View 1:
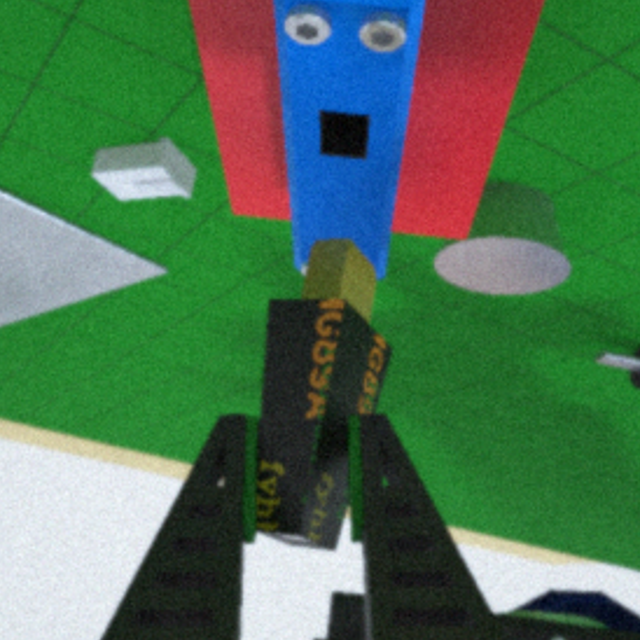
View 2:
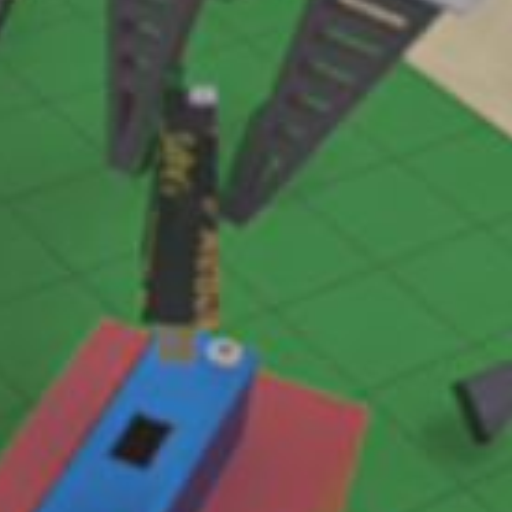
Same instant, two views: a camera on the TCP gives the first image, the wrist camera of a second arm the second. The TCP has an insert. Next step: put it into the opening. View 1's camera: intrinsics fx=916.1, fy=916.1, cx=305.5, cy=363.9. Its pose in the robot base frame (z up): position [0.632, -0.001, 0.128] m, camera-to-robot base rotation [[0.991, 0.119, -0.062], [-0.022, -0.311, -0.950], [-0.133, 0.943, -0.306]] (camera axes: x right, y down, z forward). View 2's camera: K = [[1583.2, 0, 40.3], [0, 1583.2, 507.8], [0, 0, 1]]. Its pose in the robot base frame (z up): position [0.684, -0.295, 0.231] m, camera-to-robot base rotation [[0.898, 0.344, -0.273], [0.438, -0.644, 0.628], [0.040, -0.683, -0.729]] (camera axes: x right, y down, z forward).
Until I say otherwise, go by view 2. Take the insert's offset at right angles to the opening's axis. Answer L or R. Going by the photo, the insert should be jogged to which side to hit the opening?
L
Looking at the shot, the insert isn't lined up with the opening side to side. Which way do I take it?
Left
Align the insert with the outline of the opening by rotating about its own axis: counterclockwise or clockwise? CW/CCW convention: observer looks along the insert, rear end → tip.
Clockwise
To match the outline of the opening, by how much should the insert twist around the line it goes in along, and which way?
Clockwise, 24°.
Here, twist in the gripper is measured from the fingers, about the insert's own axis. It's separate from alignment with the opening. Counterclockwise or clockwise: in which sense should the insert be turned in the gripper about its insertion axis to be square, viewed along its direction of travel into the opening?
Clockwise
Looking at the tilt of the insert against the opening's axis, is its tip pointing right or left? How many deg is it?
3° right
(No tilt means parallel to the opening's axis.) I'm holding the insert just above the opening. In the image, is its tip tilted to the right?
Yes
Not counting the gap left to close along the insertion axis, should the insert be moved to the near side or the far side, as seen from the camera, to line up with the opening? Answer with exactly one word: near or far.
near
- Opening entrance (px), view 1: (344,135)
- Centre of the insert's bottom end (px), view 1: (346,253)
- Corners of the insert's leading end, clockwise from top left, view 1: (317,239), (349,237), (374,266), (343,267)
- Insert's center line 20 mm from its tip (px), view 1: (322,388)
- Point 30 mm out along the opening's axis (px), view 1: (318,322)
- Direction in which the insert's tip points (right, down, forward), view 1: [0.17, -0.94, 0.29]
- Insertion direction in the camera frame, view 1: [0.13, -0.94, 0.31]
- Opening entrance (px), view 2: (140,440)
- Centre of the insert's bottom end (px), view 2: (174,342)
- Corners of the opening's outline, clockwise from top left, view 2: (136,411), (173,425), (145,469), (106,455)
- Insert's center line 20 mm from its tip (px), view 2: (182,235)
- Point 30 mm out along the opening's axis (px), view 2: (158,294)
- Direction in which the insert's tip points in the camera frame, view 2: [0.00, 0.69, 0.72]
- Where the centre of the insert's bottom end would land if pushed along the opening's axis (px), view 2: (161,437)
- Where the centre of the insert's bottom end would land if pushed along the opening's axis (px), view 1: (362,129)
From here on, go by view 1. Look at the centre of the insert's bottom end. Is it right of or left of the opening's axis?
Right
